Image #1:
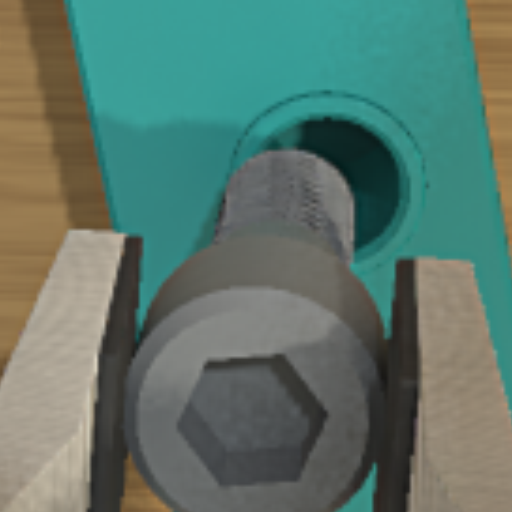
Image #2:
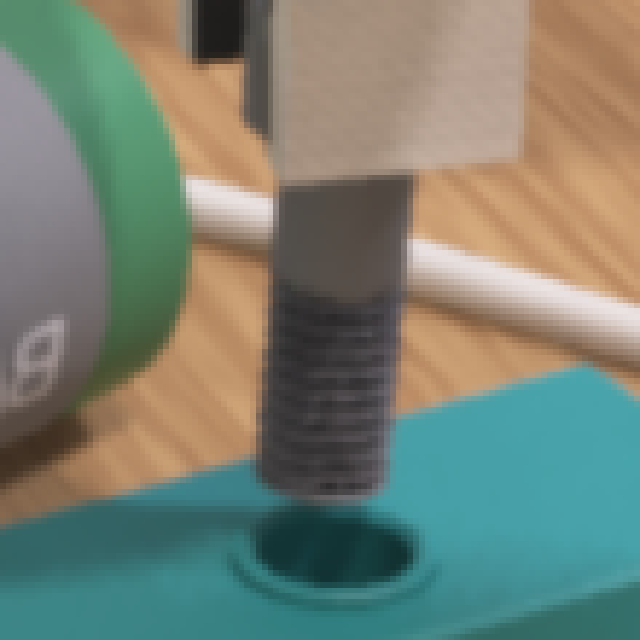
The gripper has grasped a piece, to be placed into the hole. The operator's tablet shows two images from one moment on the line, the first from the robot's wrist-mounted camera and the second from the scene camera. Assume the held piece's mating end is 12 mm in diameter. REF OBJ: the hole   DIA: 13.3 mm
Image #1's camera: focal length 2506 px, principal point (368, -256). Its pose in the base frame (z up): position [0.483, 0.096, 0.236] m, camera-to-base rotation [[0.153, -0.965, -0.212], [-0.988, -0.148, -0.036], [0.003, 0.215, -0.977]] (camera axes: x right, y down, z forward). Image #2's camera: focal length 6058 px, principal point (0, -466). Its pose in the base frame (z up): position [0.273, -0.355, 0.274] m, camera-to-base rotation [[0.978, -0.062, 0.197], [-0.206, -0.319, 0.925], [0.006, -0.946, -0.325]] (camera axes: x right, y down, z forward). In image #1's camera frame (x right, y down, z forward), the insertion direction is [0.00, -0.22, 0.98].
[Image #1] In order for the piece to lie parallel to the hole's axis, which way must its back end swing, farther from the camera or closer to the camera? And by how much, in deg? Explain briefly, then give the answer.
If it were straight, the piece would be seen about 23° from end-on
It's seen about 19° from end-on
Its back end leans 23 - 19 = 4° closer to the camera, so its tip points farther from the camera
=> farther, 4 degrees

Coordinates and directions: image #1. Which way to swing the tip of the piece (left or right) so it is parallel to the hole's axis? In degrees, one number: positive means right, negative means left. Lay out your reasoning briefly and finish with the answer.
Tip at (288, 211)
30 mm back along its center line: (265, 342)
If it were straight, that would be at (277, 369)
The difference has a component of 12.6 px left
At about 13.26 px/mm, that's 12.6 / 13.26 = 1.0 mm
Its back end leans asin(1.0 / 30) = 2° that way, so its tip points right
=> -2

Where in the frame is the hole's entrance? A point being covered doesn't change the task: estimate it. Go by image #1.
(327, 190)

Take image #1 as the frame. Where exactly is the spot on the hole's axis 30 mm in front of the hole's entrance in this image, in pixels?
(321, 341)

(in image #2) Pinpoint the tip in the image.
(320, 477)

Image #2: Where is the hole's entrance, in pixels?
(334, 545)

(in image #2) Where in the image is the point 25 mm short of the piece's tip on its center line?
(344, 203)

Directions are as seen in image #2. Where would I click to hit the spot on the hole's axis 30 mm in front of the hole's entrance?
(343, 222)

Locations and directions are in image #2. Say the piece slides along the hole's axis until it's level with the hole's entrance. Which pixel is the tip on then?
(319, 527)

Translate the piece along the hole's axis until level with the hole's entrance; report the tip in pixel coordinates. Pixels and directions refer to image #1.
(289, 190)

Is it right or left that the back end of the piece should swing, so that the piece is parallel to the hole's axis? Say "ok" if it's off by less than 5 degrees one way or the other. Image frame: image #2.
ok

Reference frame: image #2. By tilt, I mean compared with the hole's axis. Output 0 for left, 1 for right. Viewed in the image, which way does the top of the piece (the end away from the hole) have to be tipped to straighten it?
0

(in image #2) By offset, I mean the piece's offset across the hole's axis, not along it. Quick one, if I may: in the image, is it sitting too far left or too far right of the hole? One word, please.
left

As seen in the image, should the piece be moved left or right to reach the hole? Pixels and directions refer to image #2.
Right

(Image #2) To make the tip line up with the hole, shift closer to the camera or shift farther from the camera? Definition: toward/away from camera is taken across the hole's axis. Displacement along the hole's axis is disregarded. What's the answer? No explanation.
closer

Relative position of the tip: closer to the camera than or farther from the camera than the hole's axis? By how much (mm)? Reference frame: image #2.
farther, 3.0 mm
